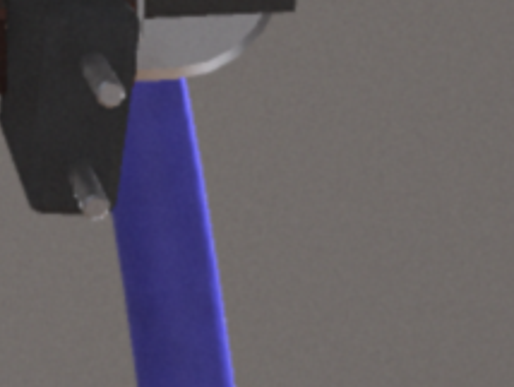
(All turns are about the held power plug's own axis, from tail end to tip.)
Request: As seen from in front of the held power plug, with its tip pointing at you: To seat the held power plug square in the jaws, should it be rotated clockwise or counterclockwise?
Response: Counterclockwise
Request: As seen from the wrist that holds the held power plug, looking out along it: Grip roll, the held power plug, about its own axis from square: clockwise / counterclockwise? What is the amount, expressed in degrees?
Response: Counterclockwise, 6.4°
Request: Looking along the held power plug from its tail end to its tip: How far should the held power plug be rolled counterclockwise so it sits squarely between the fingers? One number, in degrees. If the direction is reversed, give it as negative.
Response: -6.4
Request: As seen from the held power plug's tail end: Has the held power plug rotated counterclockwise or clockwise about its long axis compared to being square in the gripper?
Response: Counterclockwise
